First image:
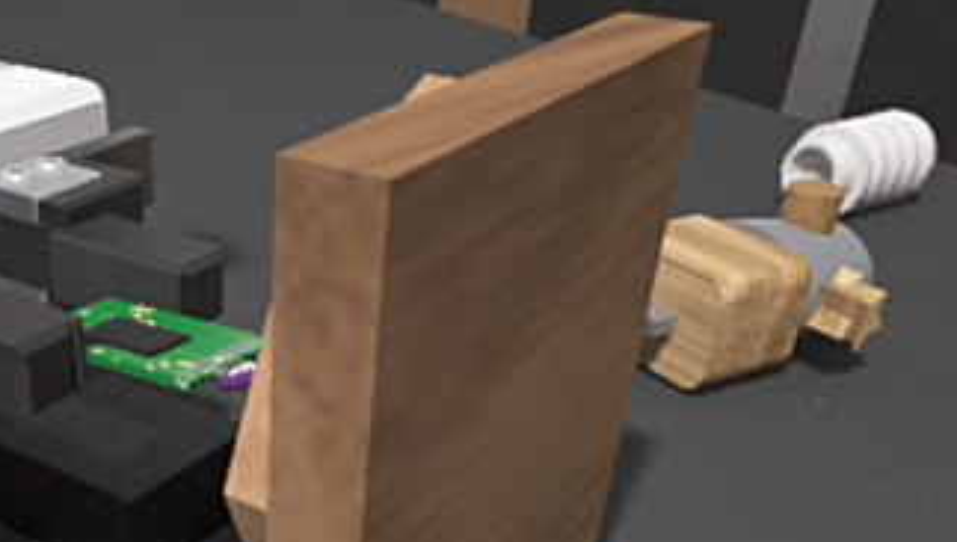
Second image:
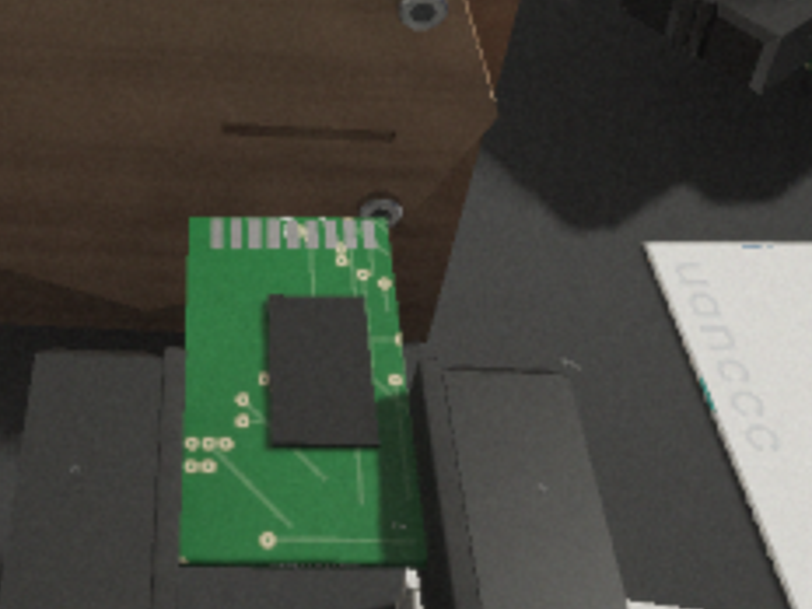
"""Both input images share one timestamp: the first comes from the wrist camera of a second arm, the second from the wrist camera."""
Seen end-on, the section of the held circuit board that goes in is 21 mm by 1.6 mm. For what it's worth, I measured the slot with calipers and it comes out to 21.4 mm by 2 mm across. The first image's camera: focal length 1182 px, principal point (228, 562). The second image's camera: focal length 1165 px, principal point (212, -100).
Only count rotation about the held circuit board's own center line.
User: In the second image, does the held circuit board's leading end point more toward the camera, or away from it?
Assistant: Away
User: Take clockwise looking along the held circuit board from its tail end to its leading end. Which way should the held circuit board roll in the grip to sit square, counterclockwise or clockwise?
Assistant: Clockwise
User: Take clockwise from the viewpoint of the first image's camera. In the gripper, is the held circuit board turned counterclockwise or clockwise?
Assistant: Clockwise
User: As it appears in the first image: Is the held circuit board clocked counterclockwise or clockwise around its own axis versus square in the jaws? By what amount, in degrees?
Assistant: Clockwise, 4°
